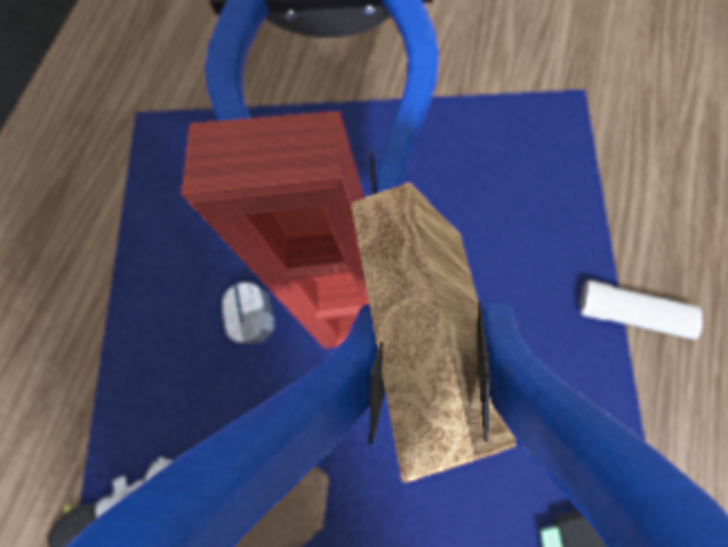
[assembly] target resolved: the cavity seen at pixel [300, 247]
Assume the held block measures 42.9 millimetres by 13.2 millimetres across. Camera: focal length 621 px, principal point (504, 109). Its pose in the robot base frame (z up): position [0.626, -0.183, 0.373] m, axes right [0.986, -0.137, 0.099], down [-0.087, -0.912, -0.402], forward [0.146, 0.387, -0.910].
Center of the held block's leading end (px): (412, 219)
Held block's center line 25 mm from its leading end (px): (436, 323)
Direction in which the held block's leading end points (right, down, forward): [-0.28, -0.84, 0.46]
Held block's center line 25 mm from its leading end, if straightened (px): (420, 326)
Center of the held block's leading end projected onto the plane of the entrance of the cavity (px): (411, 210)
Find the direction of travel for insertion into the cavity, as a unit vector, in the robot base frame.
[0.00, 0.99, -0.12]
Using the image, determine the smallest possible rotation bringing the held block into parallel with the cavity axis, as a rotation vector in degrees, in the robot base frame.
[0, -1, -8]
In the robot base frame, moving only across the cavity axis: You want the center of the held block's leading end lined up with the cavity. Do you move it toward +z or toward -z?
-z
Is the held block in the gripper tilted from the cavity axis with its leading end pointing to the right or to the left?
Left
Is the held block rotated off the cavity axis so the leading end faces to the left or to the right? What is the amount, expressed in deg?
8° left
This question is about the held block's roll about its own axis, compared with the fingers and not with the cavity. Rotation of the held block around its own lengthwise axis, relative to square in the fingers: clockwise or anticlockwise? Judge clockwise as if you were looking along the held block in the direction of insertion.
Anticlockwise
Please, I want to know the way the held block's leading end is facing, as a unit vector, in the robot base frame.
[-0.14, 0.98, -0.11]
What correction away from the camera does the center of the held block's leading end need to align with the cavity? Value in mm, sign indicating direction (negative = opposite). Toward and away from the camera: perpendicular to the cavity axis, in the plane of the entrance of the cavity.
20
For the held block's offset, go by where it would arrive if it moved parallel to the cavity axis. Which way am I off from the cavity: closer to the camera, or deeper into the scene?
Closer to the camera.
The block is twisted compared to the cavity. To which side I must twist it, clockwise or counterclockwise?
Clockwise
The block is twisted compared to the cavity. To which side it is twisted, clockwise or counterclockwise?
Counterclockwise
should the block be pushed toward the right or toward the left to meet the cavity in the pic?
toward the left
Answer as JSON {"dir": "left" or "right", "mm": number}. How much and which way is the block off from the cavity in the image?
{"dir": "right", "mm": 27}
